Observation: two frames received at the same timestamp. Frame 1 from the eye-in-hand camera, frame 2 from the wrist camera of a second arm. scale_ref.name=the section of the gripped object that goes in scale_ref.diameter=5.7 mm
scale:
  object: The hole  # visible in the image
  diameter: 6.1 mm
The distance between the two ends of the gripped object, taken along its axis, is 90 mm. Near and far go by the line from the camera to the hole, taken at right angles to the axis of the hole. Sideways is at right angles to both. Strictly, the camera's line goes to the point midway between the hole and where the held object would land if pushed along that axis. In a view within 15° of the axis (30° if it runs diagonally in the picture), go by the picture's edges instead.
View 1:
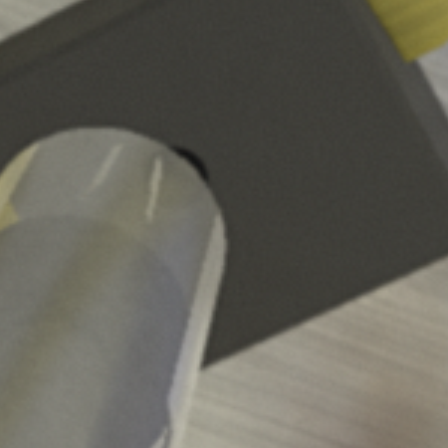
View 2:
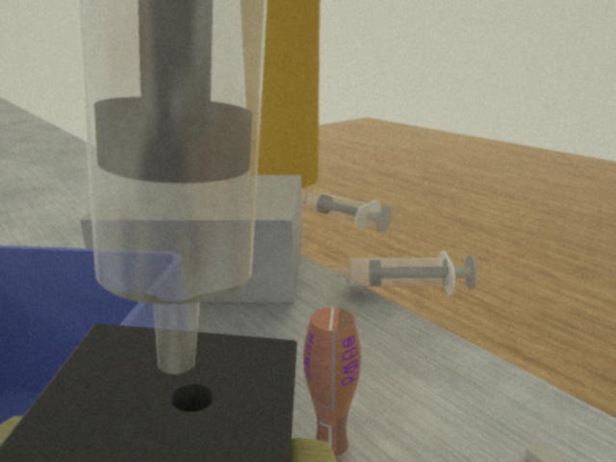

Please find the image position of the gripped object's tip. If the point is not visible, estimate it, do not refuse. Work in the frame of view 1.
x=134, y=167

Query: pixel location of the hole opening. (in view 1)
x=175, y=178

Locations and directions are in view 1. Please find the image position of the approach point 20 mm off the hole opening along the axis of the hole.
x=139, y=284

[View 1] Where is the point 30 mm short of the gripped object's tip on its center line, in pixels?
x=57, y=354

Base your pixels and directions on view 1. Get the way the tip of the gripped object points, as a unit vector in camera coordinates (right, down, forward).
[0.05, -0.28, 0.96]

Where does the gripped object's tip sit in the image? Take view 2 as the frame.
x=176, y=362

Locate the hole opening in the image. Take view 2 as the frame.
x=192, y=397

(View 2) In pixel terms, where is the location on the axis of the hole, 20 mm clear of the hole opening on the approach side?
x=194, y=274

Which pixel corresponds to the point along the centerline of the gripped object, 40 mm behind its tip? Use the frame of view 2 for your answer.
x=176, y=31

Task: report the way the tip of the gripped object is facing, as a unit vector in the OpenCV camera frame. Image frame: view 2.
[-0.09, 0.93, 0.36]

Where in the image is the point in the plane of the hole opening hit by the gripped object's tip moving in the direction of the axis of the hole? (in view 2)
x=176, y=424

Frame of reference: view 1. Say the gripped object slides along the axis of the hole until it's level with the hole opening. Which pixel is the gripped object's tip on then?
x=152, y=122

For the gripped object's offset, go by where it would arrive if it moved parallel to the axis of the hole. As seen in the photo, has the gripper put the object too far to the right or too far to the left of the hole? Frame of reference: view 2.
It has put it too far to the left.

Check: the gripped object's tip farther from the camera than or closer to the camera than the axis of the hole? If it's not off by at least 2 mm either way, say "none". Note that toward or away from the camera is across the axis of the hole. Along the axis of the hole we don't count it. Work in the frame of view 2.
closer

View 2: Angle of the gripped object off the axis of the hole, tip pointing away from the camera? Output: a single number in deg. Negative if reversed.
0
